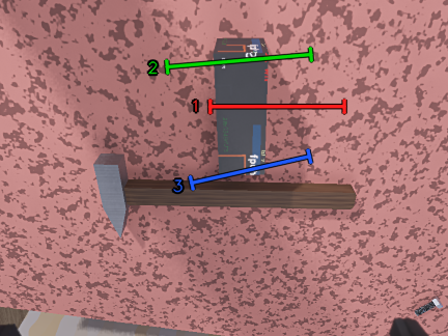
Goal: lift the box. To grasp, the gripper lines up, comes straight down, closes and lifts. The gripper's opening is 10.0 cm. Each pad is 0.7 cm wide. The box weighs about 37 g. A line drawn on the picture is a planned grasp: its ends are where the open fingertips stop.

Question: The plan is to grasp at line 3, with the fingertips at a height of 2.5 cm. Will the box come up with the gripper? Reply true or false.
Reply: false
